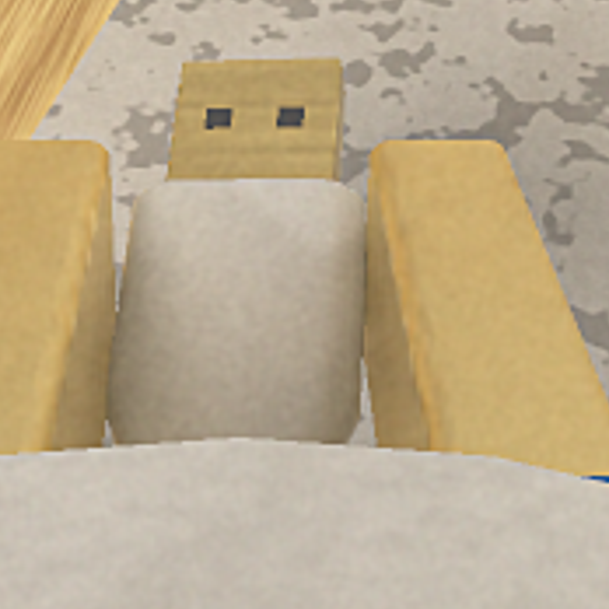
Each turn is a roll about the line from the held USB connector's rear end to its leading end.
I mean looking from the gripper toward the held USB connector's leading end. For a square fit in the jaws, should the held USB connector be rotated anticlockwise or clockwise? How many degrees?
8° clockwise
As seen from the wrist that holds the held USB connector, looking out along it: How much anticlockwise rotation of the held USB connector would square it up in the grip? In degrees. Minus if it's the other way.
-8
